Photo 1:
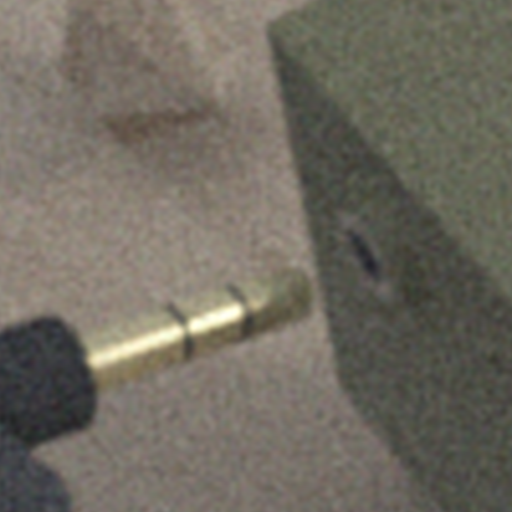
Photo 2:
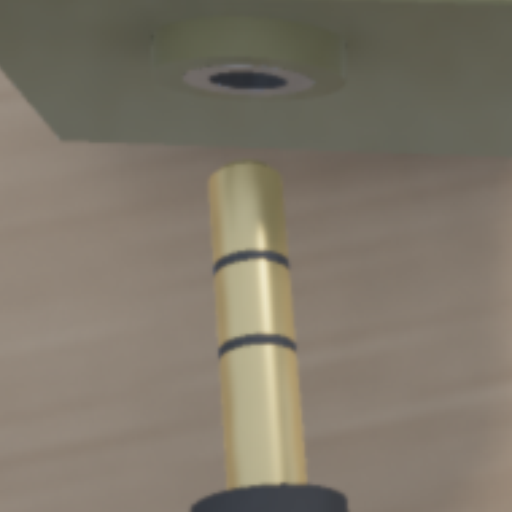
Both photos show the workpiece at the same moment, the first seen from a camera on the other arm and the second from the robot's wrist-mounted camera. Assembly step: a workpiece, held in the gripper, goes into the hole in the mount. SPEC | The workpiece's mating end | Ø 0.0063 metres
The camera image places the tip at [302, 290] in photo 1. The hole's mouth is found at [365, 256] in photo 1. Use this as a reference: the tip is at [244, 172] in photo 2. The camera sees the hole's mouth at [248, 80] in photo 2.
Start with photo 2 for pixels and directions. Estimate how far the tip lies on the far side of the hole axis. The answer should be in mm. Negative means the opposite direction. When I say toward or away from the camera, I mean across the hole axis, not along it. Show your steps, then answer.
Photo 2: tip at [244, 172], hole at [248, 80]
Photo 1: tip at [302, 290], hole at [365, 256]
Let g be the gap along the axis, d the offset away from photo 2's camera, and s the offset to the right in photo 2
s ≈ 0.0 mm
In photo 2 it looks 7.8 mm out along the axis: 0.98 g + 0.22 d = 7.8
In photo 1 it looks 0.1 mm across the axis (down is positive): 0.6 d + 0.8 s = 0.1
Solving: g = 7.9 mm, d = 0.2 mm
Answer: 0.2
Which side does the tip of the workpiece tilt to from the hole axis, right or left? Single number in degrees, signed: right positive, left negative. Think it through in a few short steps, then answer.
Tip at [244, 172]
20 mm back along its center line: [260, 388]
If it were straight, that would be at [235, 404]
The difference has a component of 23.2 px right
At about 12.04 px/mm, that's 23.2 / 12.04 = 1.9 mm
Its rear end leans asin(1.9 / 20) = 5° that way, so its tip points left
Answer: -5
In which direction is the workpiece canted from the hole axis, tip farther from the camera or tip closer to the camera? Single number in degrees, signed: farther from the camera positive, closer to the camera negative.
20
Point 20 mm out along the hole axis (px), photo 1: [205, 340]
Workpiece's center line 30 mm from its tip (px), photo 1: [63, 372]
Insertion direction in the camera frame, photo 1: [0.82, -0.44, 0.36]
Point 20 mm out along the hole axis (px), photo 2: [239, 311]
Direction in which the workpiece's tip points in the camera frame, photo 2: [-0.08, -0.91, 0.40]
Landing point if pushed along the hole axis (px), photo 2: [248, 80]
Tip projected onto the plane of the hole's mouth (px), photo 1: [365, 256]
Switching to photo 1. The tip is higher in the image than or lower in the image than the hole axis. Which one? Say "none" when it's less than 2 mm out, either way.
none
